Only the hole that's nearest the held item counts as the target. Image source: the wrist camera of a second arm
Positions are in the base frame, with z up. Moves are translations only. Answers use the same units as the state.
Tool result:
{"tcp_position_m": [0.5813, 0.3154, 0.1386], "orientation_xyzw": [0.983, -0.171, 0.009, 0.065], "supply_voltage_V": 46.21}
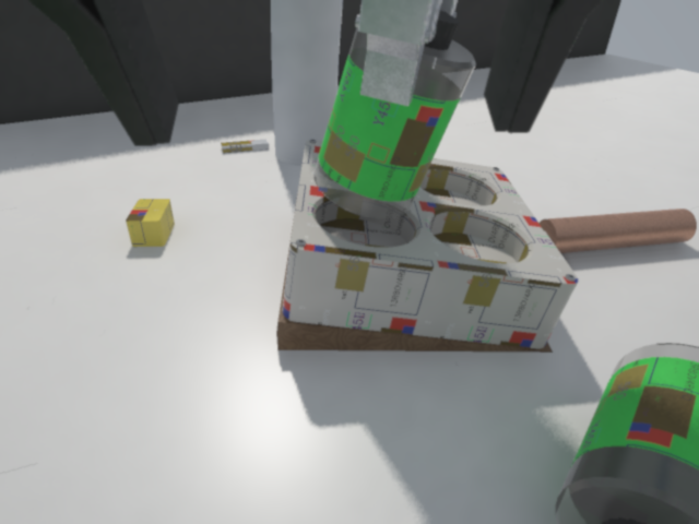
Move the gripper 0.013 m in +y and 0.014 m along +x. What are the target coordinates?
[0.5953, 0.3284, 0.1386]
